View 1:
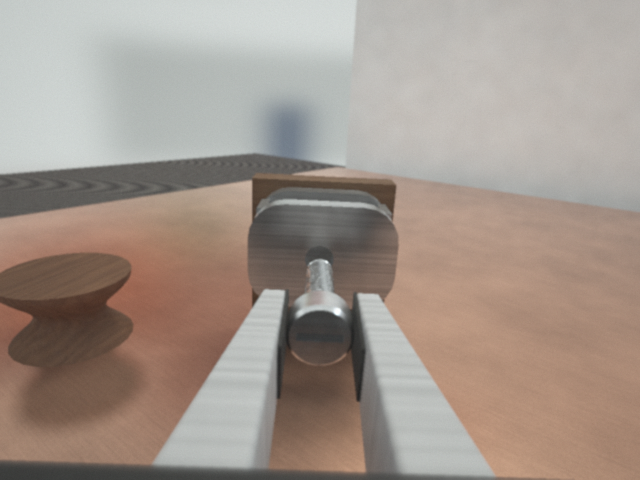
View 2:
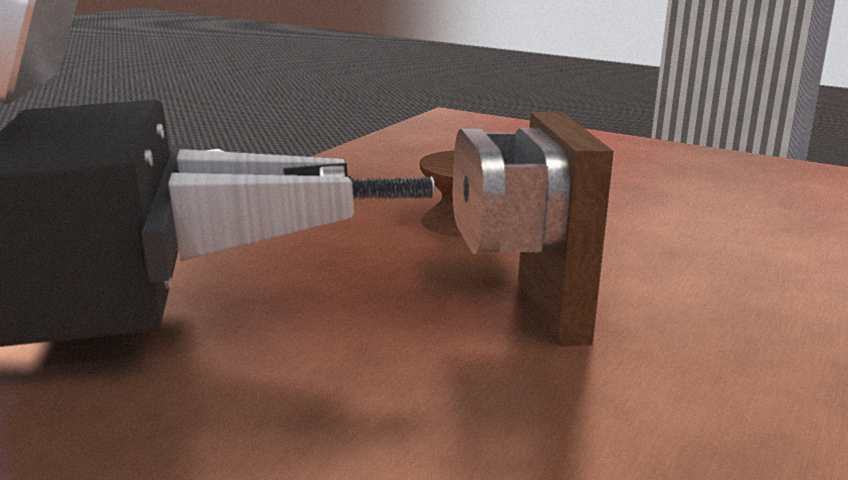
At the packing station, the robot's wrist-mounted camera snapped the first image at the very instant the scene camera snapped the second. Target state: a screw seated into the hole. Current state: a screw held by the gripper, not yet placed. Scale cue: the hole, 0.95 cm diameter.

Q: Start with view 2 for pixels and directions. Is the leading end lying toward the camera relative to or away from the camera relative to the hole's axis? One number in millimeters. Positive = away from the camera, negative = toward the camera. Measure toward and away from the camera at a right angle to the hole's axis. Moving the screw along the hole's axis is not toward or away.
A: 0
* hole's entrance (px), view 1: (319, 259)
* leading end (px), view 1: (319, 270)
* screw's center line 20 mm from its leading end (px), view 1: (319, 300)
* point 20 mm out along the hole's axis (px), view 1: (319, 284)
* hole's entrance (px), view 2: (466, 189)
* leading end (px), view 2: (432, 187)
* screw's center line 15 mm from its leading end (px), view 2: (389, 188)
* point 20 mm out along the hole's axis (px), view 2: (408, 190)
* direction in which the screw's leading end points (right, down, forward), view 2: [0.99, -0.02, 0.16]
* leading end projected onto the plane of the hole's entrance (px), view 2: (466, 187)
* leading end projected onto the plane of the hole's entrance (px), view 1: (319, 257)
